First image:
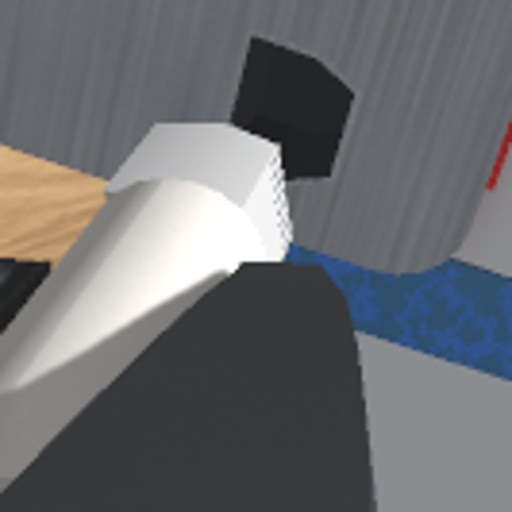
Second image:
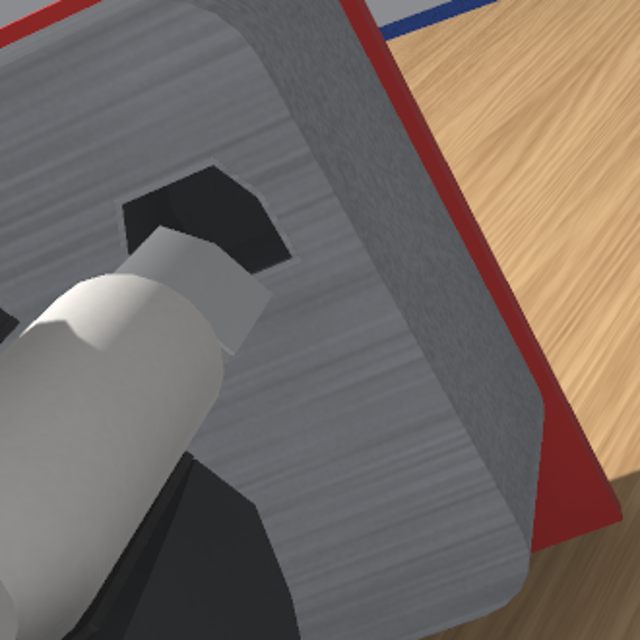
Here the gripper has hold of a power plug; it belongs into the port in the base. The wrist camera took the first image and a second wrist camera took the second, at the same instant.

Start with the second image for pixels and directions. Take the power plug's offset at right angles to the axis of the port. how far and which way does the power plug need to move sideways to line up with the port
3 mm left
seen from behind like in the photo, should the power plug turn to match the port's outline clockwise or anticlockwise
clockwise
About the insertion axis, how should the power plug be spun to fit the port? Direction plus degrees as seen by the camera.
CW 21°
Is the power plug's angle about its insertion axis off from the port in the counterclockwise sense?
Yes.
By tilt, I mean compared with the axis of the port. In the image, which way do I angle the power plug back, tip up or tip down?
Tip up
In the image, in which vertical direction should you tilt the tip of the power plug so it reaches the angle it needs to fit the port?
Up
